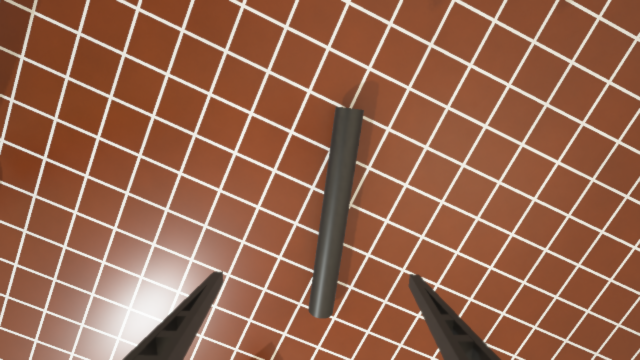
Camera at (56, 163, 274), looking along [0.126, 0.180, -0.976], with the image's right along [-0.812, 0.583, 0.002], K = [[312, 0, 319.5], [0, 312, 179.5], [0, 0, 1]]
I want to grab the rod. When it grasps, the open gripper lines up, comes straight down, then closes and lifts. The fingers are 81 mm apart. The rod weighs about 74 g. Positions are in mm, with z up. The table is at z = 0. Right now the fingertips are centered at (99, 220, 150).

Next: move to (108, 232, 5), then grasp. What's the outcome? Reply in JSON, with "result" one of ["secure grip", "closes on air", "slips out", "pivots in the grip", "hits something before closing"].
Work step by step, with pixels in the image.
Open fingertips: (272, 207) and (362, 209)
Their height above the table: 5 mm
Way in: clear.
The fingers overlap it by 19 mm from their tips.
Width at the pads: 23 mm
Once gripped, the pads press on it head-on.
Weight: about 74 g
Center of mass: (334, 216), 5 mm horizontally from the middle of where it's gripped
The pads can hold that.
Answer: {"result": "secure grip"}
